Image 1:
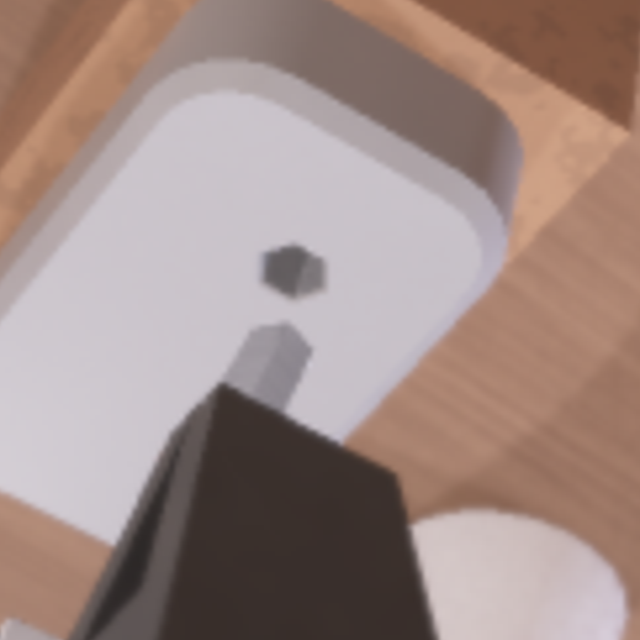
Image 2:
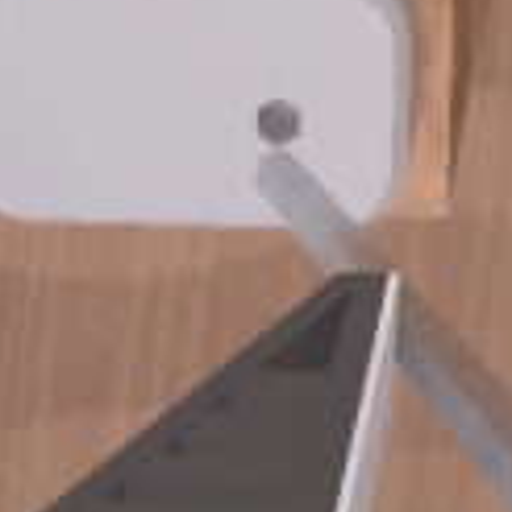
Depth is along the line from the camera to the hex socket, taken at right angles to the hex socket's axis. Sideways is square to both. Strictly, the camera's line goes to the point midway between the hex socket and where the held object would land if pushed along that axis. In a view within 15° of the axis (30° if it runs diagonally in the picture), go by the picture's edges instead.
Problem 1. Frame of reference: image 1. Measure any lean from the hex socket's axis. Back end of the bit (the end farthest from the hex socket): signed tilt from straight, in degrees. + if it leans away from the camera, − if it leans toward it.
-26.9°

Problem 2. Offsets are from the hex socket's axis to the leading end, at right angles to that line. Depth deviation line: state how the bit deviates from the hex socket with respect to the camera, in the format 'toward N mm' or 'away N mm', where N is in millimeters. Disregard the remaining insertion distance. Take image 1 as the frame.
toward 1 mm

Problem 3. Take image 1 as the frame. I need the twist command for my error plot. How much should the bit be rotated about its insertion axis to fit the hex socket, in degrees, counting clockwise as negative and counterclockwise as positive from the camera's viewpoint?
15.9°

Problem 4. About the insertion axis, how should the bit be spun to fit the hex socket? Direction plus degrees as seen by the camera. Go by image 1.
CCW 15.9°

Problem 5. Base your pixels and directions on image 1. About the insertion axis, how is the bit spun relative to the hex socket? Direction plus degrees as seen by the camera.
CW 15.9°
